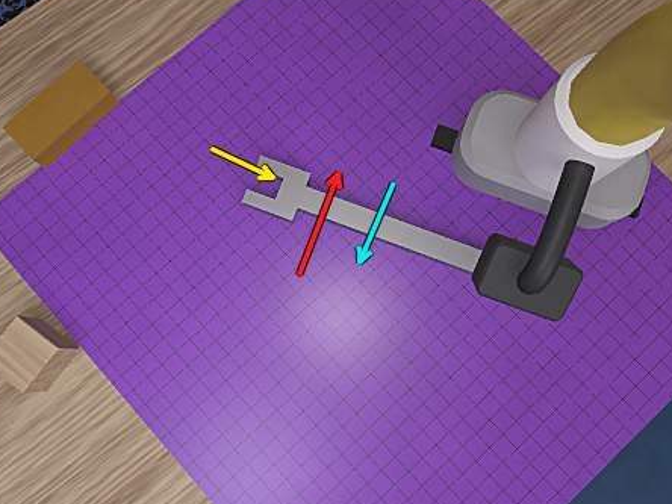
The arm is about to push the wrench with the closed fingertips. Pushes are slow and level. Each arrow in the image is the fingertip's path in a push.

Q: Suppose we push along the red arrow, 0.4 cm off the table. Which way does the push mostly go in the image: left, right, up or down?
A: up

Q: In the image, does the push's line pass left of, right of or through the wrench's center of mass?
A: Left of it

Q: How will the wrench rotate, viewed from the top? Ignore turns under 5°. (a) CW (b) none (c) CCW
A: a
